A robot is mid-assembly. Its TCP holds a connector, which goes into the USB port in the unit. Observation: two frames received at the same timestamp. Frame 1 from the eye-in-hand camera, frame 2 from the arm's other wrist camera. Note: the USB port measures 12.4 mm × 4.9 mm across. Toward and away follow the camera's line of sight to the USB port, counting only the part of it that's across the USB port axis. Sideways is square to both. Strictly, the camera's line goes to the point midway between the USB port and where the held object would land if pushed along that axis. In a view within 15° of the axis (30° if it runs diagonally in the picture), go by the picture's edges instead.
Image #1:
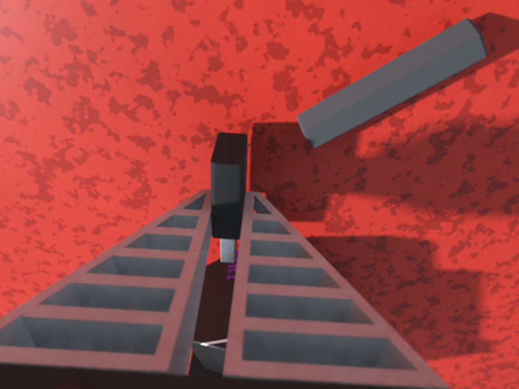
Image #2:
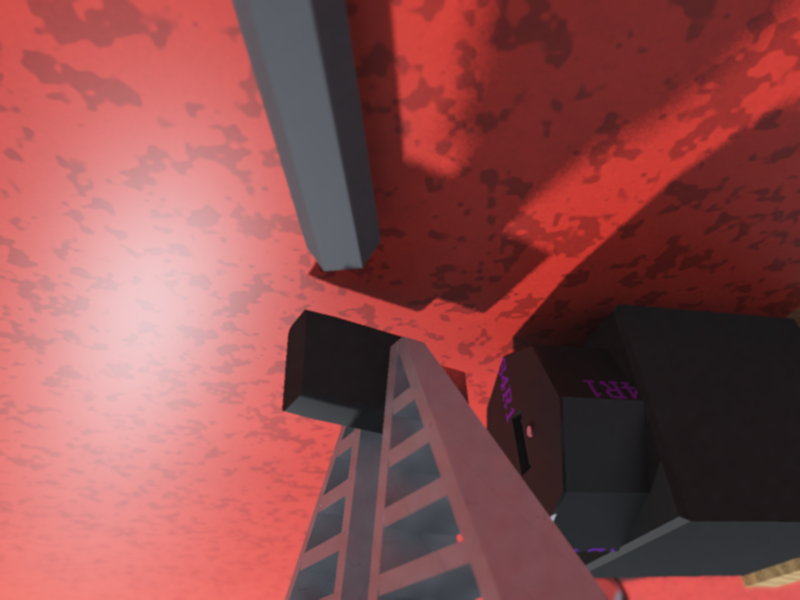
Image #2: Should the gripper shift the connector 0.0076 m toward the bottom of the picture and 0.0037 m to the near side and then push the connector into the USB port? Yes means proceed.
No. Swing the connector's tail end 9° toward the bottom of the picture and 19° to the far side, pivoting on its tip. Then make that move, and slide it straight in.
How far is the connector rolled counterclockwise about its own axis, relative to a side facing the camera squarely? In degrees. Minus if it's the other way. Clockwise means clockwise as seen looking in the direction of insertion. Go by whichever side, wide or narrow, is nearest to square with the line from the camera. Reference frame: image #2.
32
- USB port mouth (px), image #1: (239, 292)
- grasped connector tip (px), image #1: (229, 249)
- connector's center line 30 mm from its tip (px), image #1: (230, 170)
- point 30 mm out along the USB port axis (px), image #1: (203, 223)
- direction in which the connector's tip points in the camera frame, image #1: [-0.05, 0.82, 0.58]
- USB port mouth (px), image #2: (521, 442)
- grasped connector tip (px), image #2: (462, 401)
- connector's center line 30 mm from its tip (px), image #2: (331, 368)
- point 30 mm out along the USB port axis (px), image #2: (373, 437)
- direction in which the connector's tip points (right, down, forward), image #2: [0.85, 0.28, 0.45]
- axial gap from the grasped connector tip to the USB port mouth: 0.0113 m
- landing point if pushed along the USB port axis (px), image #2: (513, 404)
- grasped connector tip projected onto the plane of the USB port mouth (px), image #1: (240, 272)
